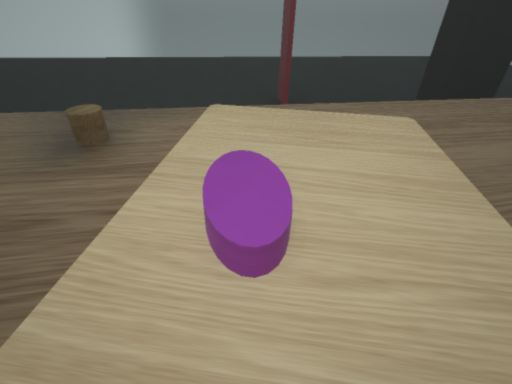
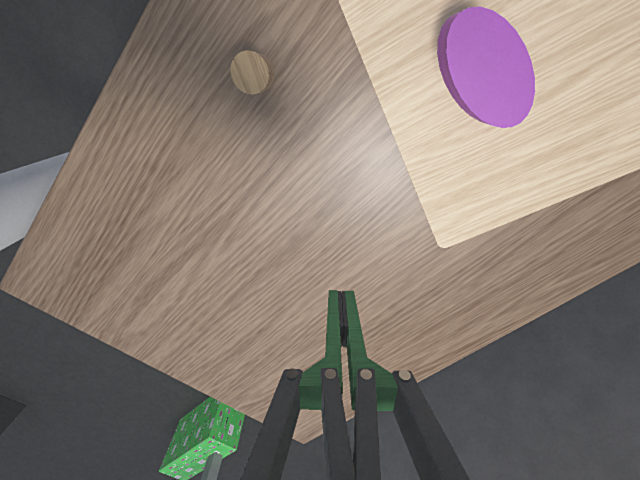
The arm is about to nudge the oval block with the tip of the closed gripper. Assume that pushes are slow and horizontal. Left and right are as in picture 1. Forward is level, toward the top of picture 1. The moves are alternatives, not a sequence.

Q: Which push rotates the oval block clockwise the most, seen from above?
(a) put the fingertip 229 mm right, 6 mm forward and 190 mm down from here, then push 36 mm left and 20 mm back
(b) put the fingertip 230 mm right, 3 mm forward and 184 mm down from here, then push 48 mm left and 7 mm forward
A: (a)
